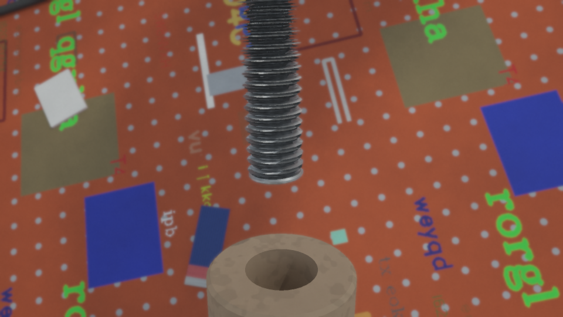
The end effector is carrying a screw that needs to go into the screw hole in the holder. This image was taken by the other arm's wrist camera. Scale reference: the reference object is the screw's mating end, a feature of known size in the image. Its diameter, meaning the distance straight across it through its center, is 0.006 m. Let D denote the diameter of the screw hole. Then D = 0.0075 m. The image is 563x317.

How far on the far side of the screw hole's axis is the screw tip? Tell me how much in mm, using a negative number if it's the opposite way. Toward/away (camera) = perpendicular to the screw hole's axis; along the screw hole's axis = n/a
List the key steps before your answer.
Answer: Tip at (275, 175), screw hole at (281, 268)
Gap along the axis ≈ 8.6 mm
Pushed straight in, it lands at (276, 246)
Its miss has a component of 22.0 px away from the camera
Scale that way ≈ 5.0 px/mm
Offset = 22.0 / 5.0 = 4.4 mm
Answer: 4.4
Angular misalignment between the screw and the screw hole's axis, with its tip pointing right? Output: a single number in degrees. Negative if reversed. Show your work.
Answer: Tip at (275, 175)
10 mm back along its center line: (271, 80)
If it were straight, that would be at (275, 80)
The difference has a component of 3.6 px left
At about 10.1 px/mm, that's 3.6 / 10.1 = 0.4 mm
Its rear end leans asin(0.4 / 10) = 2° that way, so its tip points right
Answer: 2
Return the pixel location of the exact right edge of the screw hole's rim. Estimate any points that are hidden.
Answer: (317, 267)
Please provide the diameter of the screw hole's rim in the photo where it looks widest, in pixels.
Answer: 73
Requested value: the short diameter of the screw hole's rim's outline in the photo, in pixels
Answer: 41
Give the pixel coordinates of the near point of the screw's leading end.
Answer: (275, 185)
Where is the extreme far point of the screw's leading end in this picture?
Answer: (276, 166)
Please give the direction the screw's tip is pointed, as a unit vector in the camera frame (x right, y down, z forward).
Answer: [0.04, 0.95, 0.31]
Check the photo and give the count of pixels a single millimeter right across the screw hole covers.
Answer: 9.7
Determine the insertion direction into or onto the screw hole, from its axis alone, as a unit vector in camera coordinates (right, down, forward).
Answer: [0.00, 0.95, 0.32]
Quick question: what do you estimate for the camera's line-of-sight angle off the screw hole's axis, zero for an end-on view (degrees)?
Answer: 57
